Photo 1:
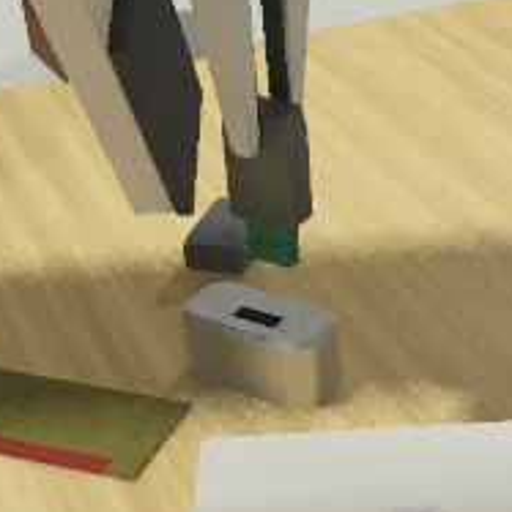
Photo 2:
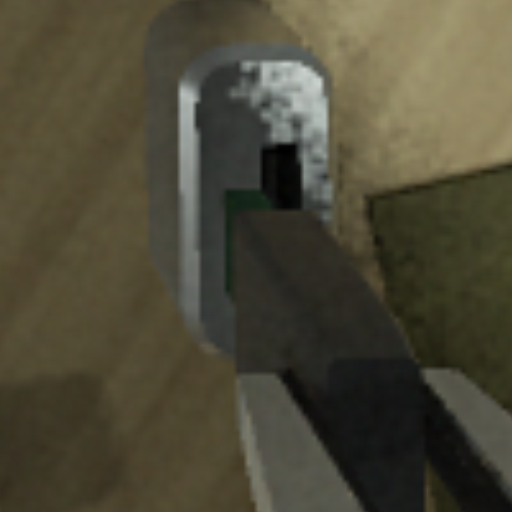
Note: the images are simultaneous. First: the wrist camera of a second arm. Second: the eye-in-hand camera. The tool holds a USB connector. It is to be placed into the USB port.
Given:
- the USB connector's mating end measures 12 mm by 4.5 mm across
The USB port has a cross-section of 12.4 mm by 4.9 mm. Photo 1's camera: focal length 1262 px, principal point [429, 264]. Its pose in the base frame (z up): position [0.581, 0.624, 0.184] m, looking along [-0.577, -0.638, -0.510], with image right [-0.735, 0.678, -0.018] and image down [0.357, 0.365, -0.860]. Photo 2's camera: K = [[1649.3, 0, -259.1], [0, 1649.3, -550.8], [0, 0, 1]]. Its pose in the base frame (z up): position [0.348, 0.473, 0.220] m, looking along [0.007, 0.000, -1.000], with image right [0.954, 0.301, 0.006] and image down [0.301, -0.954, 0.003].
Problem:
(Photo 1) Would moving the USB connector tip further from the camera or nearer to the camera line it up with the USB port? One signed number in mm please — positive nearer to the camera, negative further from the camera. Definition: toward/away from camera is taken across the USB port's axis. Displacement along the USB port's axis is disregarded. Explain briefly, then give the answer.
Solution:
Photo 1: leading end at [274, 259], USB port at [257, 317]
Photo 2: leading end at [243, 240], USB port at [281, 195]
Let g be the gap along the axis, d the offset away from photo 1's camera, and s the offset to the right in photo 1
s ≈ 5.4 mm
In photo 1 it looks 13.4 mm out along the axis: 0.84 g + 0.54 d - 0.01 s = 13.4
In photo 2 it looks -6.7 mm across the axis (right is positive): -1.0 d - 0.05 s = -6.7
Solving: g = 11.9 mm, d = 6.4 mm
So: +6.4
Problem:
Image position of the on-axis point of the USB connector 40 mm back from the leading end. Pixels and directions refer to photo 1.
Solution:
[262, 106]
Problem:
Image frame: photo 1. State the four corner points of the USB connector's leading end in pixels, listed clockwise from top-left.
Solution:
[248, 257], [259, 249], [300, 261], [290, 269]
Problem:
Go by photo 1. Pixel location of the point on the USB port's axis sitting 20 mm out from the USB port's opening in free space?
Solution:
[250, 245]
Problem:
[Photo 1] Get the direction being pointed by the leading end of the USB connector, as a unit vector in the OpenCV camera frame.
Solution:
[0.00, 0.86, 0.51]
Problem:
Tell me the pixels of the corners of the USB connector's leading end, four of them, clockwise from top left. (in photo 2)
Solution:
[222, 189], [261, 188], [264, 292], [225, 293]
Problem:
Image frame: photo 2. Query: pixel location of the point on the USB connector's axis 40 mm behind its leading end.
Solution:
[374, 448]
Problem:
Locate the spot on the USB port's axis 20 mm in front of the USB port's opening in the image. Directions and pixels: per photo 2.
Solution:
[341, 277]
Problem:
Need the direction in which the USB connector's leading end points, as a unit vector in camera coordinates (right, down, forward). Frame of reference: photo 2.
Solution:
[0.01, 0.01, 1.00]
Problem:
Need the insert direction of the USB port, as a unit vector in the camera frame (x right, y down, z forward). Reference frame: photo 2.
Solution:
[-0.01, 0.00, 1.00]
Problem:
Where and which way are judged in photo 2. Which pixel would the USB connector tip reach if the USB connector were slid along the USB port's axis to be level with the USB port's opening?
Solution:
[213, 194]
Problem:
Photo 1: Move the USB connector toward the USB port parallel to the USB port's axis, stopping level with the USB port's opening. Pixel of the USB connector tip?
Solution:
[278, 300]
